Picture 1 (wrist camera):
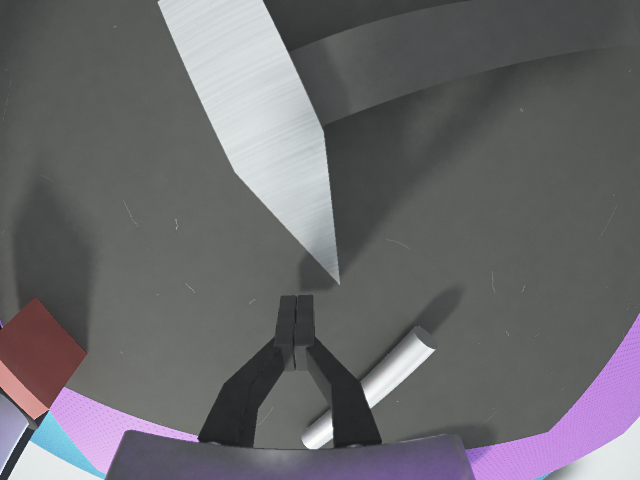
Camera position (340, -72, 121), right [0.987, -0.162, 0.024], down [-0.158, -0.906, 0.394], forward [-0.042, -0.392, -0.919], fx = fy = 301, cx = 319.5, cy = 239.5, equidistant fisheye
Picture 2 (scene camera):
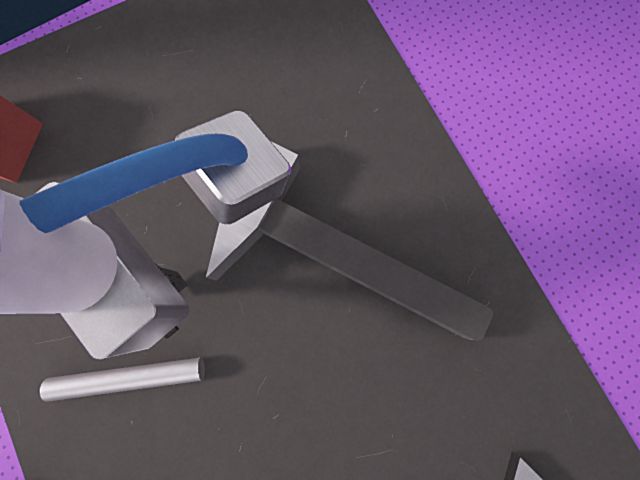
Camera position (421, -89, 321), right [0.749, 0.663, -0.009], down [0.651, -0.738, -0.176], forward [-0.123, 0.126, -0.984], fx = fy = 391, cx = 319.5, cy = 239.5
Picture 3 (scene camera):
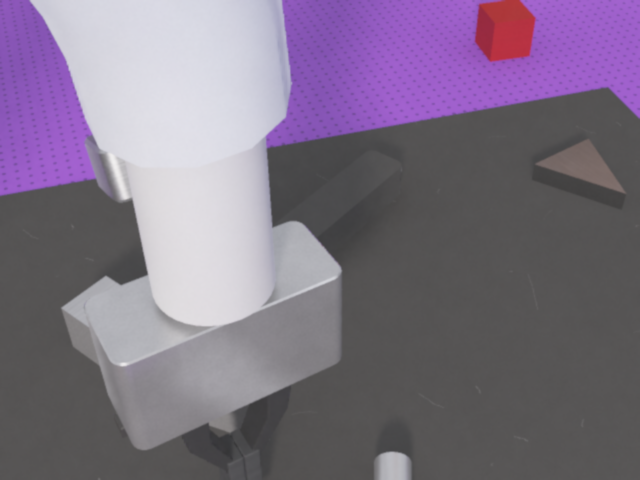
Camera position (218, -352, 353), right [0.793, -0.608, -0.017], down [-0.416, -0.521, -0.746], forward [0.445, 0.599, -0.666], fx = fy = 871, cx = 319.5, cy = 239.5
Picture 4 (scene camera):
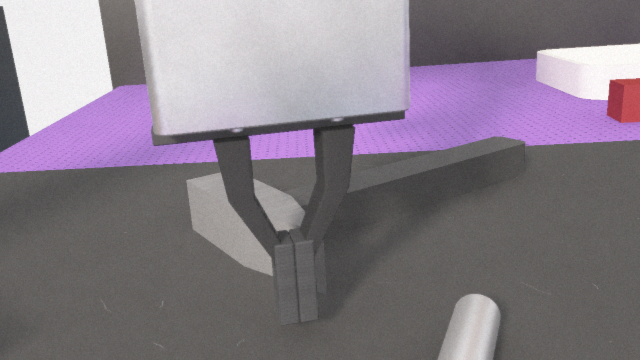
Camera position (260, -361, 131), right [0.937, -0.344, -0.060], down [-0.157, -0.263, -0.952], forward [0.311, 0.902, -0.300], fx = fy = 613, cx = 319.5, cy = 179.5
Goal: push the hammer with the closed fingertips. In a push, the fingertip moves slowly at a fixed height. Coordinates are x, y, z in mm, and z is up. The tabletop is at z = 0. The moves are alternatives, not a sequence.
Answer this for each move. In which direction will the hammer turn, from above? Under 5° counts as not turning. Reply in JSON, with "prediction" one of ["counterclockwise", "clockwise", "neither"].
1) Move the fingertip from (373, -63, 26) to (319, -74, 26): {"prediction": "clockwise"}
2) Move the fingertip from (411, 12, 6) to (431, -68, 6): {"prediction": "clockwise"}
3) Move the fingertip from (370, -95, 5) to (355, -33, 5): {"prediction": "counterclockwise"}
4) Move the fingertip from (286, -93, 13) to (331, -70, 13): {"prediction": "counterclockwise"}
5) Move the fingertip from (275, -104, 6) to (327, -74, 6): {"prediction": "counterclockwise"}
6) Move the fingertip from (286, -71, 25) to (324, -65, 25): {"prediction": "neither"}
